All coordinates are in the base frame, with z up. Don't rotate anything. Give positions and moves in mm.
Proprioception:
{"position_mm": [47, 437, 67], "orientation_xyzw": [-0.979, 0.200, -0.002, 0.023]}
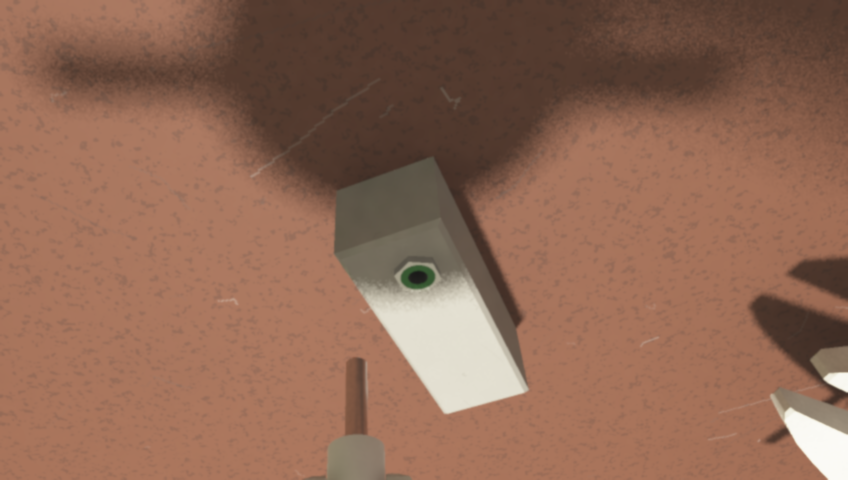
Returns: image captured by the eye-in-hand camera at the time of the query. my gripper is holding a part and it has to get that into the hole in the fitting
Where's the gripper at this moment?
[47, 437, 67]
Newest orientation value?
[-0.979, 0.200, -0.002, 0.023]
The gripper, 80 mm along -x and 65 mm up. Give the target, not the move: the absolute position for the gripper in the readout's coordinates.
[-33, 437, 132]
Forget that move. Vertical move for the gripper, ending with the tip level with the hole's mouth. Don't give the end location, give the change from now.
[0, 0, -26]
